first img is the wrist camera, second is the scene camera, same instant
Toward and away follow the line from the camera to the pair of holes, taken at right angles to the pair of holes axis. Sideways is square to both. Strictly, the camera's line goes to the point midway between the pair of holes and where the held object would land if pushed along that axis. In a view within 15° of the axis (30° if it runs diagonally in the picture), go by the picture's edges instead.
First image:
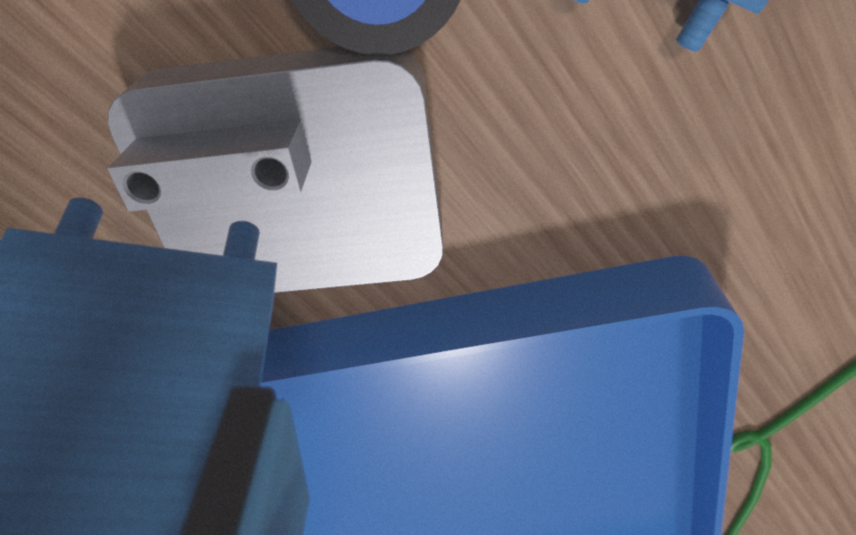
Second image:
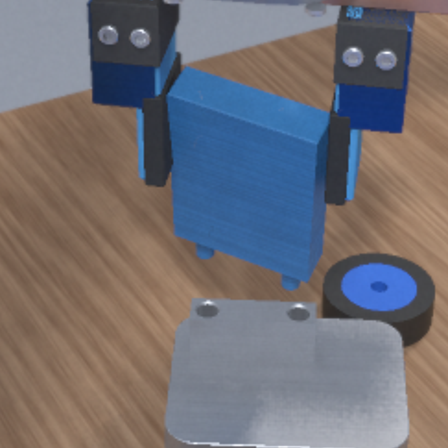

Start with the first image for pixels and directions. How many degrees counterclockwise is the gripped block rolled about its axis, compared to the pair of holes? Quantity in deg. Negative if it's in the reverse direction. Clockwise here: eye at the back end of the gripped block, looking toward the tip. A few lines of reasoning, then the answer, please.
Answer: Across its tip, its midline runs from (70, 203) to (259, 230)
Matched to the pair of holes, that would run from (83, 226) to (254, 208)
So it's rolled about 21° clockwise
Answer: -21
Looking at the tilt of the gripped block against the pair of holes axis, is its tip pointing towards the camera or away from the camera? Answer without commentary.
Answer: Towards
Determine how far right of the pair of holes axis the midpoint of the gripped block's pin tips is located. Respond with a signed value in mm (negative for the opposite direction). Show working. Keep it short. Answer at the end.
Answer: Tip at (168, 217), pair of holes at (205, 180)
Gap along the axis ≈ 15.4 mm
Pushed straight in, it lands at (194, 178)
Its miss has a component of 10.4 px left
Scale that way ≈ 5.23 px/mm
Offset = 10.4 / 5.23 = 2.0 mm
Answer: -2.0
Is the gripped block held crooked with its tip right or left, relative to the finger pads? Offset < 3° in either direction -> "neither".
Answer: neither
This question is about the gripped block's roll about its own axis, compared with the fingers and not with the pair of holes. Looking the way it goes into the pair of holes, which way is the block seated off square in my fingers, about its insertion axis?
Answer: Clockwise
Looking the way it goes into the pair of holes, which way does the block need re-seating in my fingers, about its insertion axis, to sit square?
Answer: Counterclockwise
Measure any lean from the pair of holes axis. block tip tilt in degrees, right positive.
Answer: -11
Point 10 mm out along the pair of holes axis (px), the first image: (189, 205)
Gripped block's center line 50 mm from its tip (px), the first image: (79, 495)
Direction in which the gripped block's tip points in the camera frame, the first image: [-0.03, -0.79, 0.61]
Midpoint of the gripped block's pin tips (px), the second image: (247, 268)
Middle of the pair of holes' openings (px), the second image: (253, 311)
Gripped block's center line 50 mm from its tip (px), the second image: (249, 155)
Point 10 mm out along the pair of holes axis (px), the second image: (253, 284)
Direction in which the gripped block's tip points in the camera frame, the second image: [0.00, 0.62, 0.79]
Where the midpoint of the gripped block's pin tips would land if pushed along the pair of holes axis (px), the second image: (246, 308)
